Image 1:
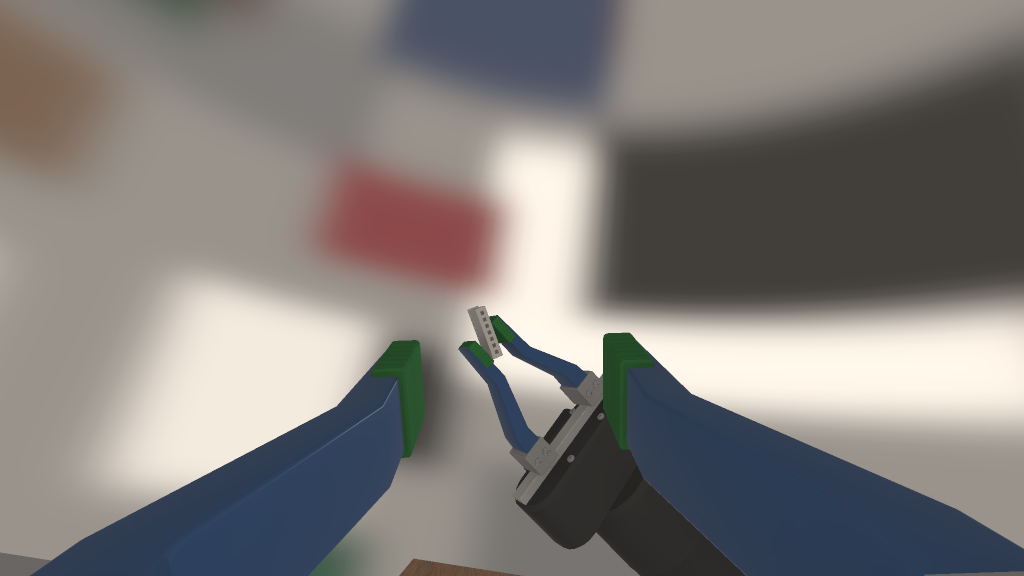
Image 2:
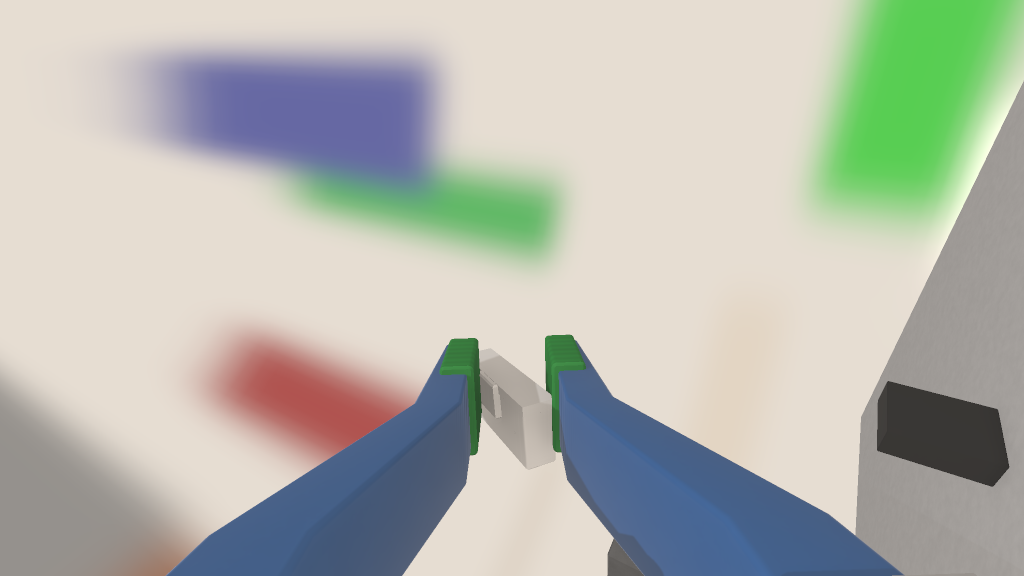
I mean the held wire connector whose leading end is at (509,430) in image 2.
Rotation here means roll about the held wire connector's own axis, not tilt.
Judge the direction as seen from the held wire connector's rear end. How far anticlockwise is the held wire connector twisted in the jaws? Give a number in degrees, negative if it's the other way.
24
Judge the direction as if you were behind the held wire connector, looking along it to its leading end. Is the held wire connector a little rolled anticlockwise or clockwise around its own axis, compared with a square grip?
Anticlockwise
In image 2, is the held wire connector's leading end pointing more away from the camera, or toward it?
Away
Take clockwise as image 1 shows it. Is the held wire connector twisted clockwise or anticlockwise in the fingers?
Clockwise
